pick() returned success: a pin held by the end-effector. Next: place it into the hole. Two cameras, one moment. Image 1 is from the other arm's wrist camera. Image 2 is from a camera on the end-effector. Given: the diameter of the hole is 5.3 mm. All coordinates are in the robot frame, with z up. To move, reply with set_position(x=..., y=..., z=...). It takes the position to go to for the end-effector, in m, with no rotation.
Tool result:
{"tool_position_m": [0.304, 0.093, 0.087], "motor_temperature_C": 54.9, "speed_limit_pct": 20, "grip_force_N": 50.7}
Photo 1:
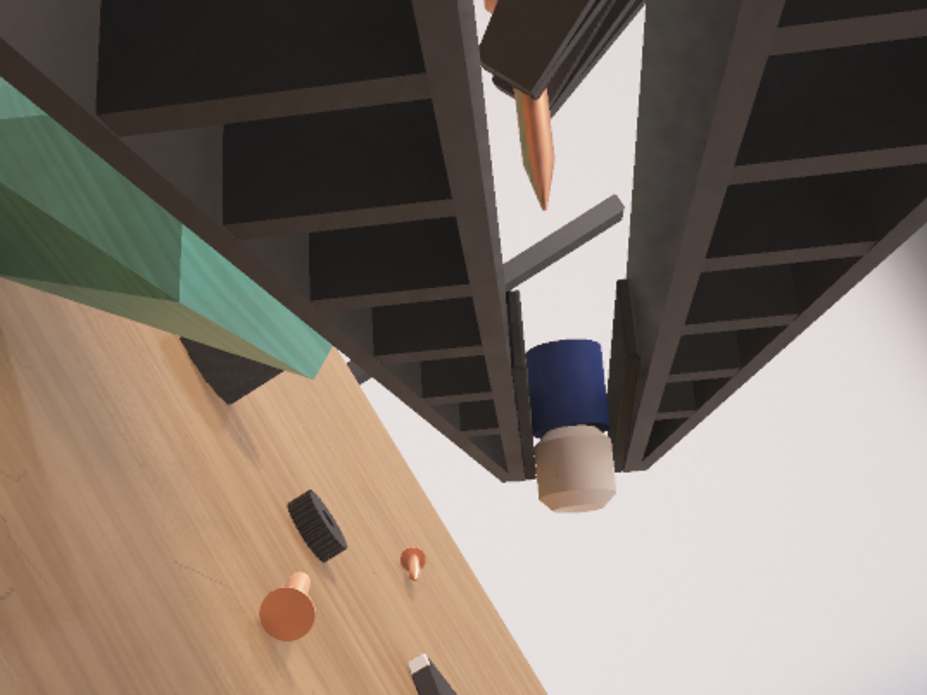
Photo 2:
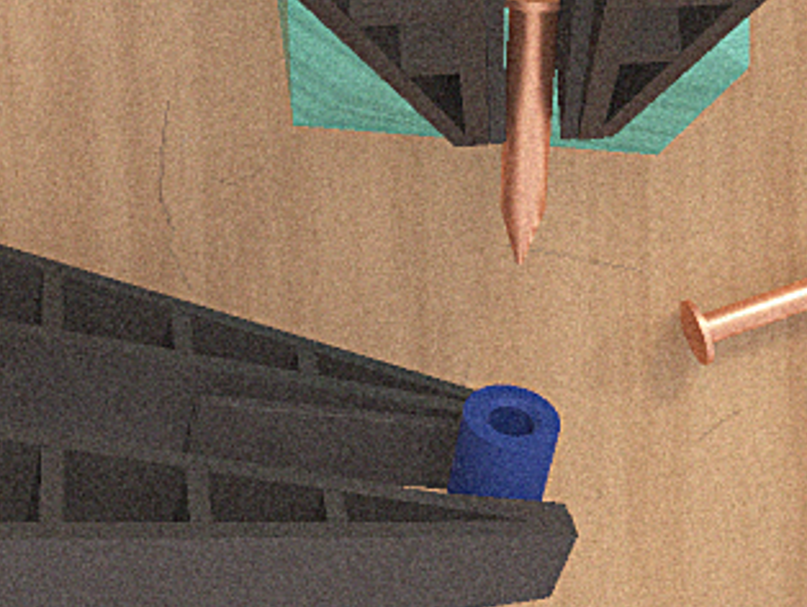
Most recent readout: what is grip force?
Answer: 50.7 N
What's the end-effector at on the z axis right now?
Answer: 0.087 m
